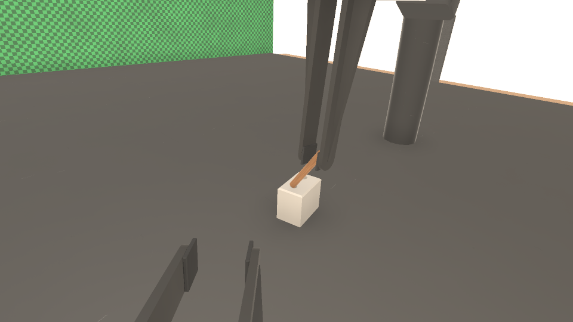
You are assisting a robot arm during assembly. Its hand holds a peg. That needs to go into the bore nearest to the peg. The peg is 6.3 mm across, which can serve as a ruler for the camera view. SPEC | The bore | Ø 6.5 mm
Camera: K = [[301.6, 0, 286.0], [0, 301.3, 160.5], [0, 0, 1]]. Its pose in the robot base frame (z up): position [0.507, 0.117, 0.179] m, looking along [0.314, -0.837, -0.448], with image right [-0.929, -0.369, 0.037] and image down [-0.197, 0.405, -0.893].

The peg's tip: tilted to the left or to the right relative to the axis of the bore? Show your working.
Tip at (292, 184)
30 mm back along its center line: (308, 167)
If it were straight, that would be at (294, 155)
The difference has a component of 14.8 px to the right
At about 1.17 px/mm, that's 14.8 / 1.17 = 12.6 mm
Its rear end leans asin(12.6 / 30) = 25° that way, so its tip points to the left
Final answer: left
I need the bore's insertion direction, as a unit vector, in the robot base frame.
[0.00, 0.00, -1.00]
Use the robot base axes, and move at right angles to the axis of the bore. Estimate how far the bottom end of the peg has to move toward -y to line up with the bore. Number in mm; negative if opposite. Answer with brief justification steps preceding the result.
Move to the right ≈ 1.0 mm, along [-0.95, -0.32, 0.00]
Move further from the camera ≈ 1.6 mm, along [0.32, -0.95, 0.00]
y: 1.0 × -0.32 + 1.6 × -0.95 = -1.8 mm
Final answer: 1.8
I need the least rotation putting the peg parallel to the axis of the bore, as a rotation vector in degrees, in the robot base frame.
[13, 32, 0]
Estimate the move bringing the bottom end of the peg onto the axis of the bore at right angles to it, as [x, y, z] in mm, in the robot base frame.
[-0.4, -1.8, 0.0]
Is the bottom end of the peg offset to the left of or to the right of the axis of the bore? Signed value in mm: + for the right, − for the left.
-1.0
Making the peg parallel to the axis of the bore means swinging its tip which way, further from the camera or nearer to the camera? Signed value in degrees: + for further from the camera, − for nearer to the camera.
-24
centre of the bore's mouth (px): (293, 186)
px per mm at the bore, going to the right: 1.1
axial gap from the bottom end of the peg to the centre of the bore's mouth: 2.4 mm
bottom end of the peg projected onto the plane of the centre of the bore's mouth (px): (292, 187)
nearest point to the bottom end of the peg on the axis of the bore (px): (293, 183)
